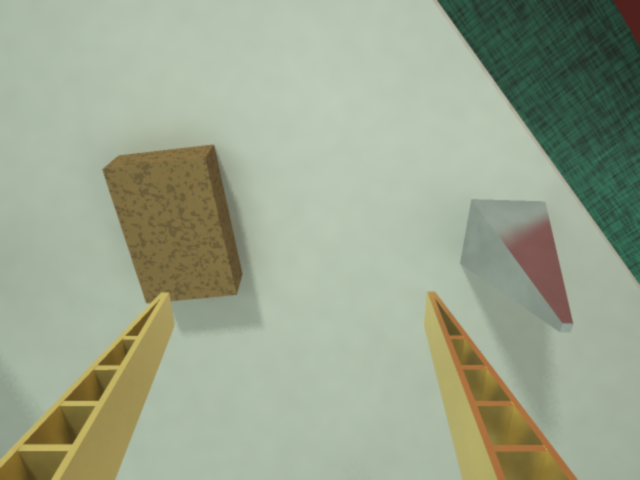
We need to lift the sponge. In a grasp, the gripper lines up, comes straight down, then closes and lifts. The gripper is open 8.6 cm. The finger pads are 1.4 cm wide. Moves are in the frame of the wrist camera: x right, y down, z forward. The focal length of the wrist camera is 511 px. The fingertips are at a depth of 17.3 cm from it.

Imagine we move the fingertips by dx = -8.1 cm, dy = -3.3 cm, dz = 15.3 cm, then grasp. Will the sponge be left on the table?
No

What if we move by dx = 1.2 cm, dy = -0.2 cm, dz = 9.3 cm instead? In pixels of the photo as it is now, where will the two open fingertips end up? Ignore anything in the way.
(246, 280) and (412, 280)

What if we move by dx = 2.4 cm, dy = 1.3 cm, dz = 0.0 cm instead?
(241, 348) and (495, 348)

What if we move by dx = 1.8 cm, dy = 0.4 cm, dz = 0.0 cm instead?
(224, 320) and (478, 319)

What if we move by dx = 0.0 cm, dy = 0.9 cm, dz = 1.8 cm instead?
(185, 327) and (415, 327)

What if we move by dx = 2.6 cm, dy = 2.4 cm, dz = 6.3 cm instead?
(266, 343) and (453, 343)

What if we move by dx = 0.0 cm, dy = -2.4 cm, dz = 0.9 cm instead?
(179, 238) and (420, 237)

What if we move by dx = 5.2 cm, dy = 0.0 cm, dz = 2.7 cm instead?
(323, 299) and (543, 299)
